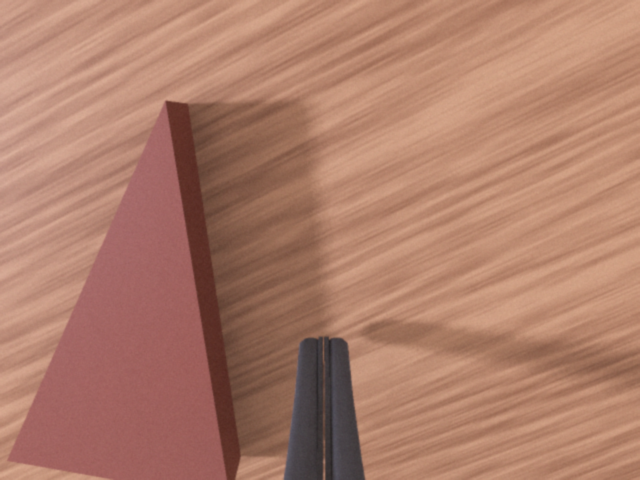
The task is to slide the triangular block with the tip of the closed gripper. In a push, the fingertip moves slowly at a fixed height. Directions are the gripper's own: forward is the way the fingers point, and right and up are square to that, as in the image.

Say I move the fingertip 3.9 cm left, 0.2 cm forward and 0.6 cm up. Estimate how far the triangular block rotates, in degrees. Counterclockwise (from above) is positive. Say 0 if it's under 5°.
23

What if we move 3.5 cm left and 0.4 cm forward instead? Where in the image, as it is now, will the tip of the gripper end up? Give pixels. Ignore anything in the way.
(155, 331)

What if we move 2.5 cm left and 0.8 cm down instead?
(203, 371)

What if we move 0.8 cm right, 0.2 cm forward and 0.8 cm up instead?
(362, 309)
